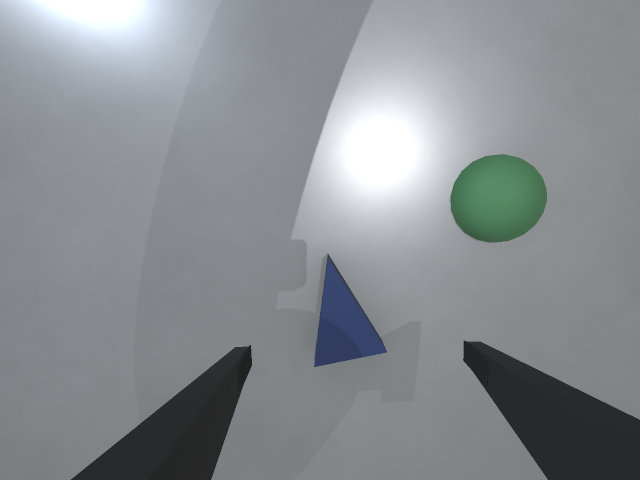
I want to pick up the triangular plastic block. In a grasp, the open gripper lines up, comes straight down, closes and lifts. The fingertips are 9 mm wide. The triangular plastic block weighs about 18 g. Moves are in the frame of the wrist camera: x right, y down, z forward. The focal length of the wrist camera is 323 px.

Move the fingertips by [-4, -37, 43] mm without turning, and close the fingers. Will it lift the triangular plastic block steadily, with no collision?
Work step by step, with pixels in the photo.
Open fingertips: [260, 263] and [422, 259]
Their height above the table: 7 mm
Way in: clear.
The fingers overlap it by 10 mm from their tips.
Width at the pads: 5 mm
Once gripped, the pads press on it about 20° from head-on.
Weight: about 18 g
Center of mass: [342, 321], 35 mm horizontally from the middle of where it's gripped
The pads can hold that.
Answer: Yes.

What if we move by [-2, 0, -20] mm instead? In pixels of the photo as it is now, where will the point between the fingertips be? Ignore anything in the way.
[356, 371]

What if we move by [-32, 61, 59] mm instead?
[294, 418]

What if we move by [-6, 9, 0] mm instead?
[342, 373]

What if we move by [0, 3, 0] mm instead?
[356, 358]

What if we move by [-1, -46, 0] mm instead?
[354, 247]
